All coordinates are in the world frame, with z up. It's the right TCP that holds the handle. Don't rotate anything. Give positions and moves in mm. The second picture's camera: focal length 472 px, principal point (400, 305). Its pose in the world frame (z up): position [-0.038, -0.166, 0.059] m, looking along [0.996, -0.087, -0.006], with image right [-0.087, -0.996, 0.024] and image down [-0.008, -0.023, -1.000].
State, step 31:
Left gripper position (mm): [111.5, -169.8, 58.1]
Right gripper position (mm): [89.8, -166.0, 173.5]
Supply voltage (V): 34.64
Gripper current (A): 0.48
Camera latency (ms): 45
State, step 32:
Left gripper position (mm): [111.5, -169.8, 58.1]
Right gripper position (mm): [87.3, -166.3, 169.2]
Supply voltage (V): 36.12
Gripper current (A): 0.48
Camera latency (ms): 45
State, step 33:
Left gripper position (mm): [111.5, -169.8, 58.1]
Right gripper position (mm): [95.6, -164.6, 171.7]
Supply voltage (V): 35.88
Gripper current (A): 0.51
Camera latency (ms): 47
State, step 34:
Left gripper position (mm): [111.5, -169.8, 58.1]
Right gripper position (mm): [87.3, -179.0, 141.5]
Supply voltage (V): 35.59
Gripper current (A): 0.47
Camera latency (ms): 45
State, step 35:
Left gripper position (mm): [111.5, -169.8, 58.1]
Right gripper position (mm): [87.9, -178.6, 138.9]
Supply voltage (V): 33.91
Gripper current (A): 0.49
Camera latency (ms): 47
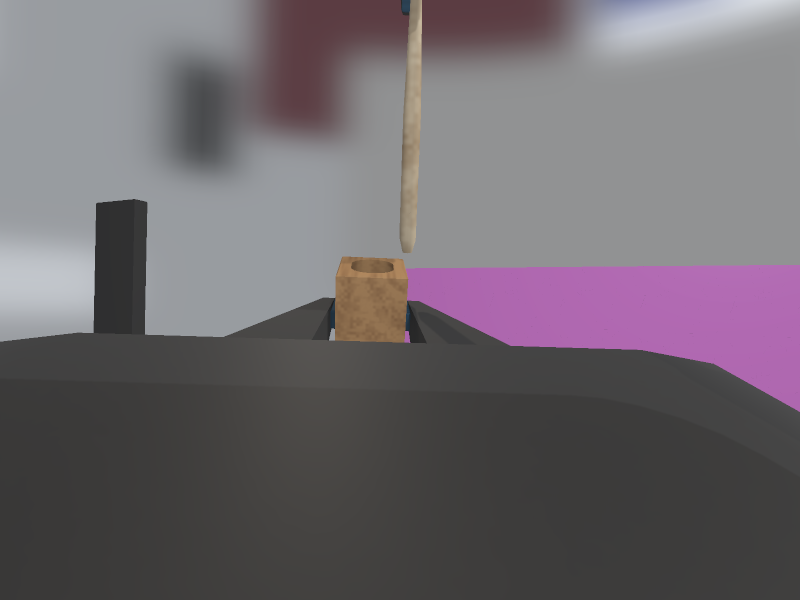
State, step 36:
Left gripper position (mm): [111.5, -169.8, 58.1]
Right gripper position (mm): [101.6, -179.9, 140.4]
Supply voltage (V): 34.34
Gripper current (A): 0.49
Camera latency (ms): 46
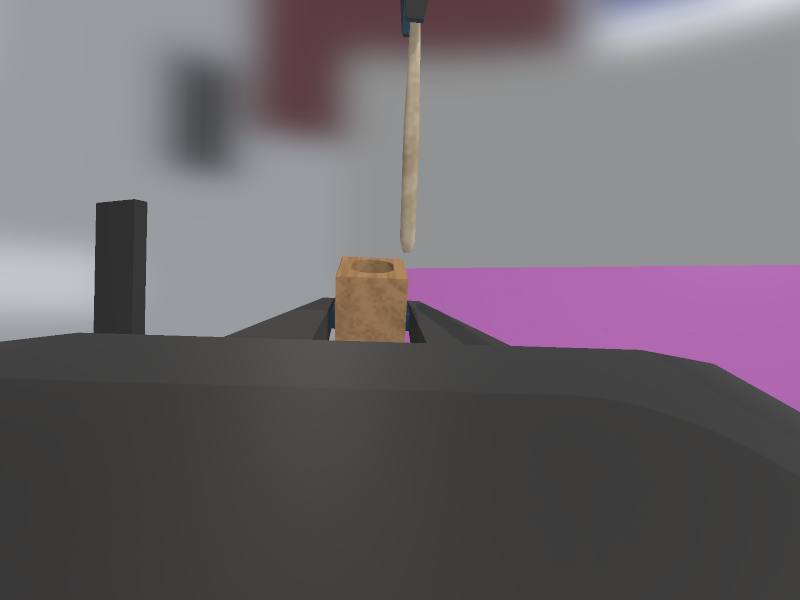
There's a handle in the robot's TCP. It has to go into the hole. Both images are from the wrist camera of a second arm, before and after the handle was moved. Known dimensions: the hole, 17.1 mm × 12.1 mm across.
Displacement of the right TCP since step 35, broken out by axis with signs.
[13.7, -1.3, 1.5]
